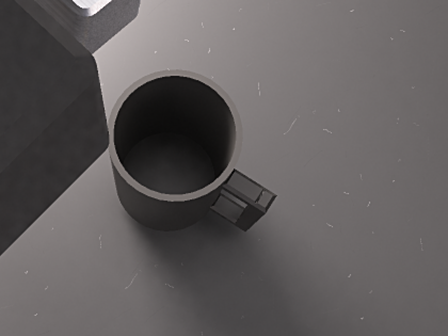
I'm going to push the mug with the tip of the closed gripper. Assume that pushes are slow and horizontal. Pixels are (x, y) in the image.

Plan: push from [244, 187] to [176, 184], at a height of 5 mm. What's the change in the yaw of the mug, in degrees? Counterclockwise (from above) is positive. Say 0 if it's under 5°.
0

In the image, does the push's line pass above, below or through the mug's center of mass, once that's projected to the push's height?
Through it

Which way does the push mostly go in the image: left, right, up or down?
left
